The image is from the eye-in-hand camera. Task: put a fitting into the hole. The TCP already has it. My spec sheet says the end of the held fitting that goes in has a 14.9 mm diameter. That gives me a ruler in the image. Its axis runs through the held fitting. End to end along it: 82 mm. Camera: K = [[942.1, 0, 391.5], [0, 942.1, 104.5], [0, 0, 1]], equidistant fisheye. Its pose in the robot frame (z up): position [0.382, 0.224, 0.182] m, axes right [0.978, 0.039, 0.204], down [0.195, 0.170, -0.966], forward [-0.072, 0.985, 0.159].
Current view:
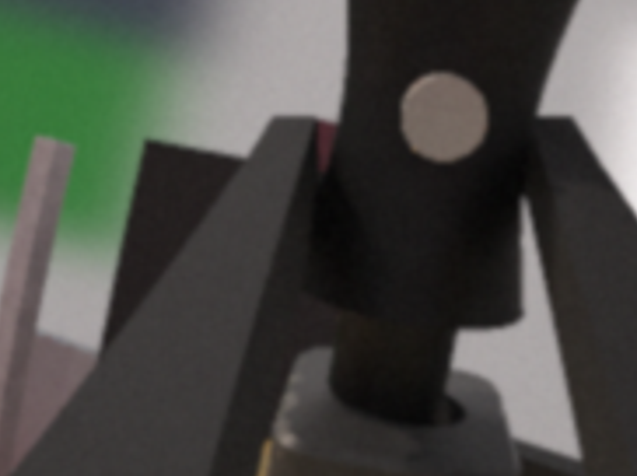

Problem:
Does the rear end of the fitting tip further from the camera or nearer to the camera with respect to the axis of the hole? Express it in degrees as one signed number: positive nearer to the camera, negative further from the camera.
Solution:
0

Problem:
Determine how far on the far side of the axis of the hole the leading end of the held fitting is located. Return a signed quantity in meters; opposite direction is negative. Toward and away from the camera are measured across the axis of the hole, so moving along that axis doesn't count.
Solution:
-0.001

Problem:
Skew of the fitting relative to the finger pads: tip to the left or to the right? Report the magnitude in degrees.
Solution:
10° left

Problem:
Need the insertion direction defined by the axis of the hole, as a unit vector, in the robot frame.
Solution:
[0.01, 0.22, -0.98]

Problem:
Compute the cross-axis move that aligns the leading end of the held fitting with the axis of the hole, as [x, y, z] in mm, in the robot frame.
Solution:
[3.1, 1.0, 0.3]

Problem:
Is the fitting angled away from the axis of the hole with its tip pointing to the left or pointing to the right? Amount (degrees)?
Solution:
0°
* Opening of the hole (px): [408, 403]
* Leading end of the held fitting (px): [384, 395]
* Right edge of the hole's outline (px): [466, 413]
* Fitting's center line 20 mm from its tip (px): [413, 244]
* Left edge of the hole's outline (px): [350, 391]
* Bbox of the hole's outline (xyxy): [350, 380, 466, 427]
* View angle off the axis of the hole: 69°
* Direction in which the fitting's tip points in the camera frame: [-0.18, 0.98, 0.06]
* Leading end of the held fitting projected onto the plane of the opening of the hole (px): [383, 401]
